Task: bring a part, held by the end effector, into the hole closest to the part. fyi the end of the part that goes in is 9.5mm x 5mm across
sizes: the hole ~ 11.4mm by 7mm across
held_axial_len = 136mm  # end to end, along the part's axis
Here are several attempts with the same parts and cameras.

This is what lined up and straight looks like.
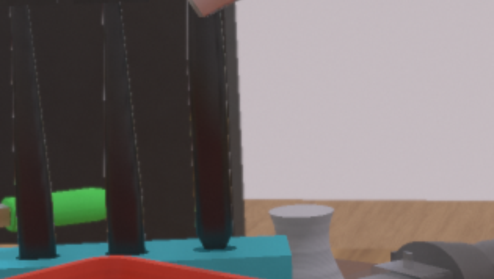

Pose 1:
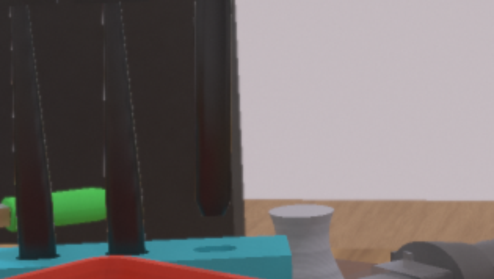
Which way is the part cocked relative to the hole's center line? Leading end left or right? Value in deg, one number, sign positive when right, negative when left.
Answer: -3

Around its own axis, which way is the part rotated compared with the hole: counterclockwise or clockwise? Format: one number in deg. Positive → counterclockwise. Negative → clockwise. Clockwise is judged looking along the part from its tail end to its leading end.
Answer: +11

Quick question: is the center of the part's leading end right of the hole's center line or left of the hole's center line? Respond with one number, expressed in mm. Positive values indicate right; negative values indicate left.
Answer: 0
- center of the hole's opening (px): [215, 248]

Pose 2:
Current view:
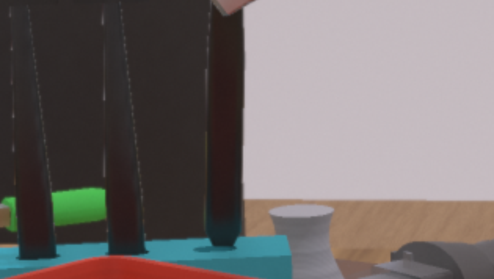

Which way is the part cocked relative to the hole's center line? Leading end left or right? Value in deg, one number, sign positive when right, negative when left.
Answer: -3

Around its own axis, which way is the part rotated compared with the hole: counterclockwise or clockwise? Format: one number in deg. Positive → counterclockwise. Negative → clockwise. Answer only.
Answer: 0

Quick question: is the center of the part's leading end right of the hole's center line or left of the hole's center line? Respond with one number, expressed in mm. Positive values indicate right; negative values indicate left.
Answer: +2
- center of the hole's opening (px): [215, 248]

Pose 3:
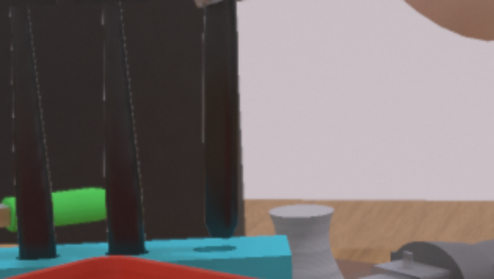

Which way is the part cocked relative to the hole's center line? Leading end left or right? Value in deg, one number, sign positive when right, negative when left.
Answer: -3

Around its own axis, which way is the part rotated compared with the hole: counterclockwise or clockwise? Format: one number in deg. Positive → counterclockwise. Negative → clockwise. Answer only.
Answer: -32

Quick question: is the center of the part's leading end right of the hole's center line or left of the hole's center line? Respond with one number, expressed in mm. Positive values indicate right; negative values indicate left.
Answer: +2
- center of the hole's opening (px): [215, 248]

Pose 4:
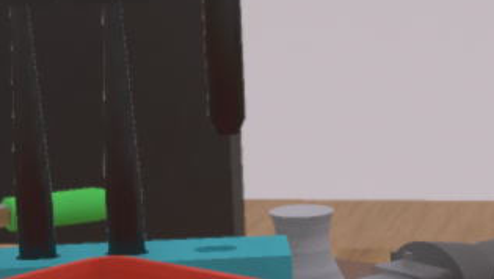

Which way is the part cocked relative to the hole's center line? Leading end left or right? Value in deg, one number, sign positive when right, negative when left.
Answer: 0

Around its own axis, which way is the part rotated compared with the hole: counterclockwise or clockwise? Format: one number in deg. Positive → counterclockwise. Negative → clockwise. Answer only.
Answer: 0

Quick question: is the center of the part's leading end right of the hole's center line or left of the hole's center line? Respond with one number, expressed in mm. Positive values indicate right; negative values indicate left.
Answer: +5
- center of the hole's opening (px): [215, 248]

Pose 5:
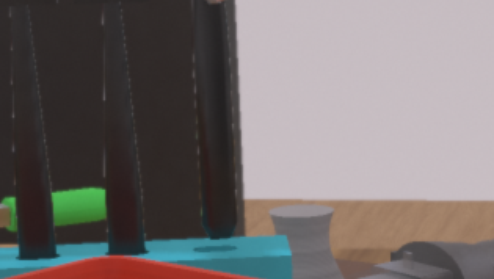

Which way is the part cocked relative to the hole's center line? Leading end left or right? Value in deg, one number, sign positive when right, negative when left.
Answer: 0

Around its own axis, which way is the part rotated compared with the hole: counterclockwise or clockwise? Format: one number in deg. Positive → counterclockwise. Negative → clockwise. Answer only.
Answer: +16

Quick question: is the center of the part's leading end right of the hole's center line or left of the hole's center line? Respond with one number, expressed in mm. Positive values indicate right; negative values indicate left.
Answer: +1
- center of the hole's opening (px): [215, 248]

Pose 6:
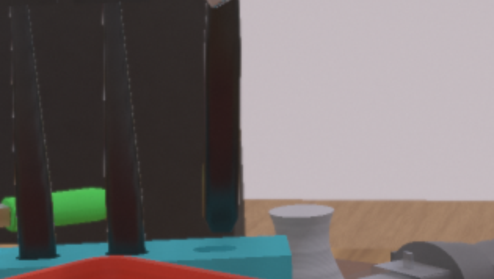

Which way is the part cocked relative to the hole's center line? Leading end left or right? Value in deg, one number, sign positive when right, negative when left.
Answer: -3

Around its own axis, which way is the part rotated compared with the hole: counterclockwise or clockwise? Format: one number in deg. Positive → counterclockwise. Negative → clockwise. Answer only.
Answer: -1

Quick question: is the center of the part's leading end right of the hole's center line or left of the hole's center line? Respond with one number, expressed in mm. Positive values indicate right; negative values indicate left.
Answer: +2
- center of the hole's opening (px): [215, 248]
